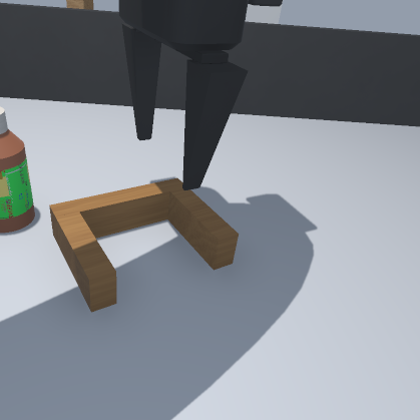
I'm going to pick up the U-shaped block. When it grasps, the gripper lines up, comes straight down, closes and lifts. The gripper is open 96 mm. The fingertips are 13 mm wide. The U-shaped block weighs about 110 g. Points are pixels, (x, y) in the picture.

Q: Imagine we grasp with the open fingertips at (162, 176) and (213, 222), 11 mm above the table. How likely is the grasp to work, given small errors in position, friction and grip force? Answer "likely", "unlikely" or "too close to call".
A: unlikely
